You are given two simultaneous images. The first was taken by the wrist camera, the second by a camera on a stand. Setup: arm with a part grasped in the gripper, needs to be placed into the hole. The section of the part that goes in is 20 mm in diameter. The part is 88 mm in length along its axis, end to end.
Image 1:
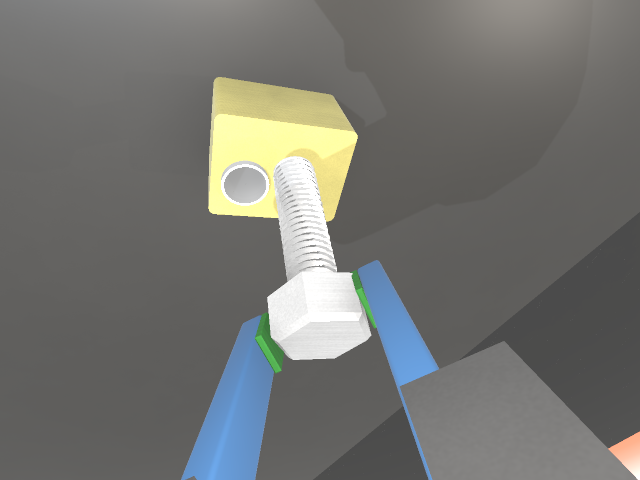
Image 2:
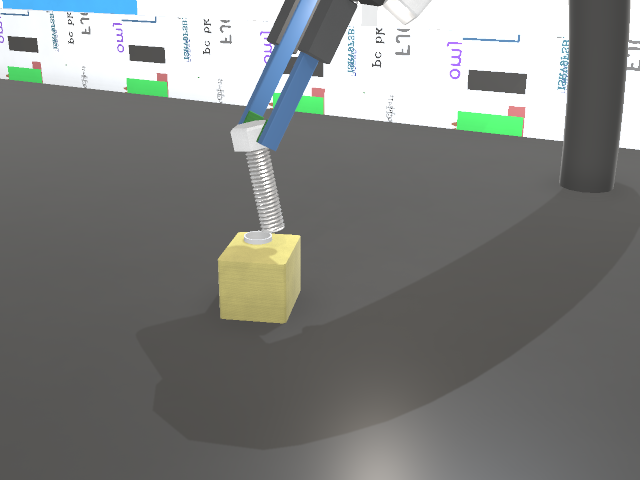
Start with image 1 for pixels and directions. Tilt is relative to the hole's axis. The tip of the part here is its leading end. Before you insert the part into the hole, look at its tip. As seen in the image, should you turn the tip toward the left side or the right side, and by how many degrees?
The left side, 3 degrees
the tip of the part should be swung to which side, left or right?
left
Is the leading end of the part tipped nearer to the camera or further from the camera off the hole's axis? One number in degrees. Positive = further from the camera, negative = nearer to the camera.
-10
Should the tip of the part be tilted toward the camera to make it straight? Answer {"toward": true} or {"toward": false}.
{"toward": false}
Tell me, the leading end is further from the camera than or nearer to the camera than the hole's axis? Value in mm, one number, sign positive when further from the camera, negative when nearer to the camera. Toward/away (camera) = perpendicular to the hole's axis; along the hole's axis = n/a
-11
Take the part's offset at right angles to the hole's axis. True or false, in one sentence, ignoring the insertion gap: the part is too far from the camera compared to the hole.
False, it is not too far from the camera.
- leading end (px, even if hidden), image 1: (293, 171)
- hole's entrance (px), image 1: (245, 185)
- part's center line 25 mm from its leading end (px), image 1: (300, 209)
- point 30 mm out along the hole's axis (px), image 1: (249, 220)
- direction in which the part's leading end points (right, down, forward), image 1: [-0.15, -0.77, 0.62]
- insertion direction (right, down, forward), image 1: [-0.19, -0.64, 0.74]
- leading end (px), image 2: (273, 229)
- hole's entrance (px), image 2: (258, 235)
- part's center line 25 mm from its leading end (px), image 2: (267, 200)
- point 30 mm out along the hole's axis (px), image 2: (257, 201)
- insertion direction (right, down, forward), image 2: [-0.01, 0.94, 0.34]
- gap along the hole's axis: 13 mm
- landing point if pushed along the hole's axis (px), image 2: (273, 244)
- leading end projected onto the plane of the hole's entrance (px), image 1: (289, 158)
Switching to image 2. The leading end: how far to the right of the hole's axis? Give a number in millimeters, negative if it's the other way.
13
